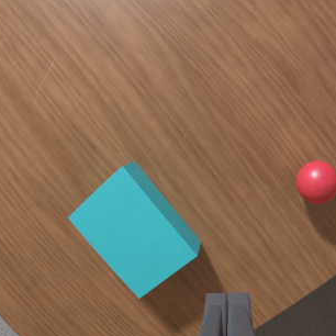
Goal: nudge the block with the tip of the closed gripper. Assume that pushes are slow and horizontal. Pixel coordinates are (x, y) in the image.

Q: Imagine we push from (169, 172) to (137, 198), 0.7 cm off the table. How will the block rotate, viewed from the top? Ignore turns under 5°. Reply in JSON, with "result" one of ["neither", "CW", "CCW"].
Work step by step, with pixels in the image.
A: In the image, it goes mostly left.
The center of mass is at (135, 229). Projected to the push's height, it's at (138, 226).
The push's line passes above the center of mass.
Pushing left, above the center of mass, turns it counterclockwise.
Answer: {"result": "CCW"}
